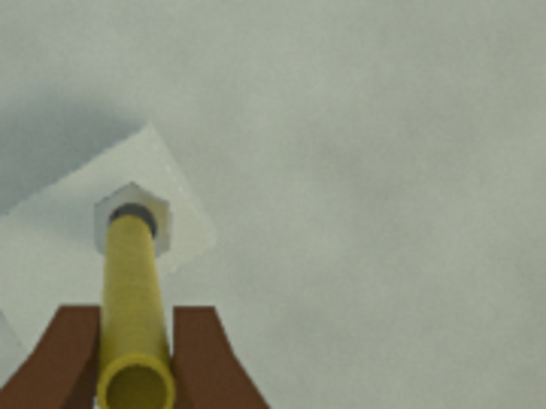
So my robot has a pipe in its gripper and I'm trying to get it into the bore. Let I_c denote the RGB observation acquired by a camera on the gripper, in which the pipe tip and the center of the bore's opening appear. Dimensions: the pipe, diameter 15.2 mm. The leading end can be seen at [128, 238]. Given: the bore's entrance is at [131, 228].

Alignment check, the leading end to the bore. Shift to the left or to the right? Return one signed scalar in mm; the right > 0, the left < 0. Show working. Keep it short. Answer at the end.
Leading end at [128, 238], bore at [131, 228]
Gap along the axis ≈ 3.5 mm
Pushed straight in, it lands at [129, 236]
Its miss has a component of 2.3 px to the left
Scale that way ≈ 3.0 px/mm
Offset = 2.3 / 3.0 = 0.8 mm
So: 0.8
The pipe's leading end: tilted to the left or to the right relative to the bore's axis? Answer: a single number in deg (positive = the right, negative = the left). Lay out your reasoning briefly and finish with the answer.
Leading end at [128, 238]
50 mm back along its center line: [131, 287]
If it were straight, that would be at [106, 282]
The difference has a component of 23.9 px to the right
At about 3.74 px/mm, that's 23.9 / 3.74 = 6.4 mm
Its tail end leans asin(6.4 / 50) = 7° that way, so its leading end points to the left
So: -7
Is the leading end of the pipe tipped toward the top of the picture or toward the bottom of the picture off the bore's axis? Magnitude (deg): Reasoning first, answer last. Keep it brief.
Leading end at [128, 238]
50 mm back along its center line: [131, 287]
If it were straight, that would be at [106, 282]
The difference has a component of 4.9 px toward the bottom of the picture
At about 3.78 px/mm, that's 4.9 / 3.78 = 1.3 mm
Its tail end leans asin(1.3 / 50) = 1° that way, so its leading end points toward the top of the picture
So: 1° up
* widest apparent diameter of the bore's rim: 47 px
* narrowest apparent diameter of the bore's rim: 46 px
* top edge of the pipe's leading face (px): [128, 215]
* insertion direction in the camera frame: [0.06, 0.02, 1.00]
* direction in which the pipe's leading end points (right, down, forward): [-0.07, -0.01, 1.00]
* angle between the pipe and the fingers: 3°
